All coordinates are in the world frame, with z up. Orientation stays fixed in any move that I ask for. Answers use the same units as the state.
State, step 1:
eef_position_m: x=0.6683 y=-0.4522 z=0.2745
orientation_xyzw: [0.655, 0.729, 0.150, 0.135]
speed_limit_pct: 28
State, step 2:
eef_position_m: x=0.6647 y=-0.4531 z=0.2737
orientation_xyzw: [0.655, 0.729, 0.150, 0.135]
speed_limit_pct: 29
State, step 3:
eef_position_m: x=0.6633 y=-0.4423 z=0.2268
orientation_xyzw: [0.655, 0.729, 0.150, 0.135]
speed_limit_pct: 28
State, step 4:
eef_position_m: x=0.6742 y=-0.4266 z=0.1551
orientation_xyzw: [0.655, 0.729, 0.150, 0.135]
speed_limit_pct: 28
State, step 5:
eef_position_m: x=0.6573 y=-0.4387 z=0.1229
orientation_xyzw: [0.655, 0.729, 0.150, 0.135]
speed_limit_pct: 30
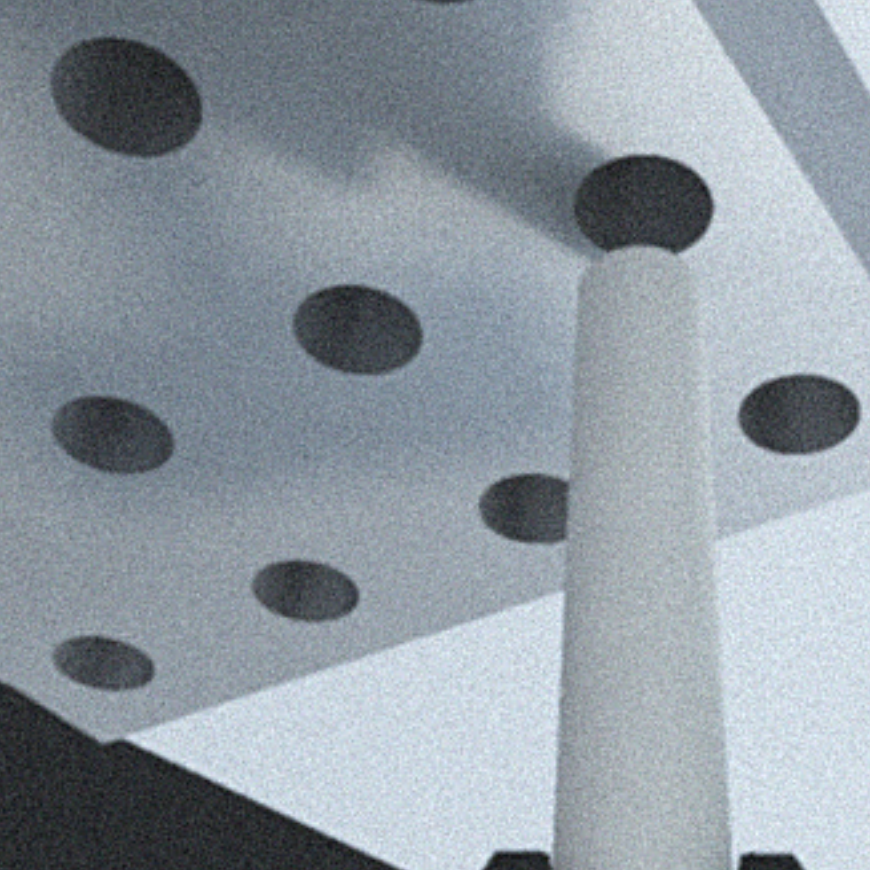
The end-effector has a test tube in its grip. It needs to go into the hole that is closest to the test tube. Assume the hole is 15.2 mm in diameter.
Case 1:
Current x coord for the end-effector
0.6573 m

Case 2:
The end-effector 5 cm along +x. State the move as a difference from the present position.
x=0.0500 y=0.0000 z=0.0000

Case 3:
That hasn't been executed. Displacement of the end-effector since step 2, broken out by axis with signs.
x=-0.0074 y=0.0144 z=-0.1508

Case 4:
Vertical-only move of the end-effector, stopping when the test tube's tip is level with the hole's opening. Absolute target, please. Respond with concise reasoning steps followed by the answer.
Now at x=0.6573 y=-0.4387 z=0.1229
Move by x=0.0000 y=0.0000 z=-0.0082
x: 0.6573 + 0.0000 = 0.6573
y: -0.4387 + 0.0000 = -0.4387
z: 0.1229 - 0.0082 = 0.1147
Answer: x=0.6573 y=-0.4387 z=0.1147
